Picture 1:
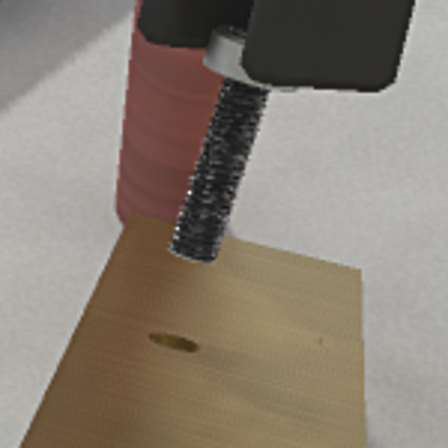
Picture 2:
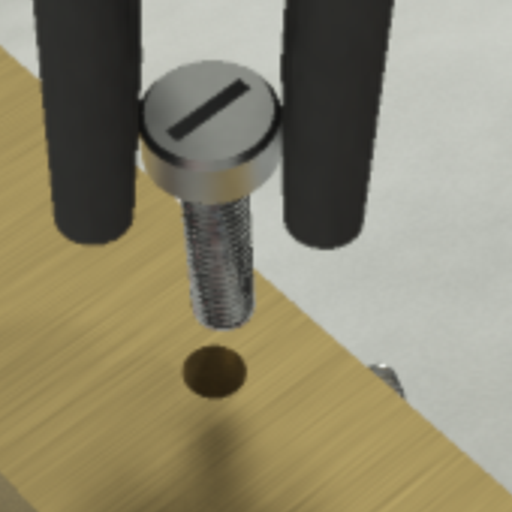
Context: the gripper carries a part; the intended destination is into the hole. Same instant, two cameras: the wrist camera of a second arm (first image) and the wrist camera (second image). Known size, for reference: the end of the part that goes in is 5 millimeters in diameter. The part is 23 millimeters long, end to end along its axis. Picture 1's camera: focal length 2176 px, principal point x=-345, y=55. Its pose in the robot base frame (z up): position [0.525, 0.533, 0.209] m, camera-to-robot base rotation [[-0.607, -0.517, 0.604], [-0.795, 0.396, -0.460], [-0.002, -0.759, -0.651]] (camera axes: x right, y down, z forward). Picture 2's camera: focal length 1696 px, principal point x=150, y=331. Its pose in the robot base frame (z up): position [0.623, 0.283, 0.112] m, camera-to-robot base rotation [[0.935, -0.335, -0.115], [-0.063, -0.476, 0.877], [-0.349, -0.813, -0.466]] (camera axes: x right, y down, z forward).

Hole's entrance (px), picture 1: x=174, y=342
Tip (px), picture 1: x=191, y=256
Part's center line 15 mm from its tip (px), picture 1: x=236, y=116
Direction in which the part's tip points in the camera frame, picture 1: [-0.25, 0.94, 0.22]
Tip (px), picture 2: x=223, y=306
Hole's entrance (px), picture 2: x=214, y=371
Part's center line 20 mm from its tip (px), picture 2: x=210, y=140
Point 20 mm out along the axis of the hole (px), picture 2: x=218, y=214
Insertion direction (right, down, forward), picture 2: [0.02, 0.58, 0.81]
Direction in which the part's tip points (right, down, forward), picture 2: [0.08, 0.54, 0.84]
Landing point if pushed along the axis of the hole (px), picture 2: x=221, y=372
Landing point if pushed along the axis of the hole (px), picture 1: x=171, y=340
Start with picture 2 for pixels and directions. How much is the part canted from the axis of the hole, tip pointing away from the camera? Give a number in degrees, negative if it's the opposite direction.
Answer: 3
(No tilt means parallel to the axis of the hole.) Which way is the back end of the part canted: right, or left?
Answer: It's canted left.
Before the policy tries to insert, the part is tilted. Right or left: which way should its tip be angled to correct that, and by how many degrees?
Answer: Left, 3 degrees
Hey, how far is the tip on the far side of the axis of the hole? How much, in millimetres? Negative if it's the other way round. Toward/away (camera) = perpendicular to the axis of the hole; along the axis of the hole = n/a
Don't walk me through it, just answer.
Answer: -0.1
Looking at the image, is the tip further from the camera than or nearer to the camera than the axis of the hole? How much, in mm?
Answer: Nearer, 0.1 mm
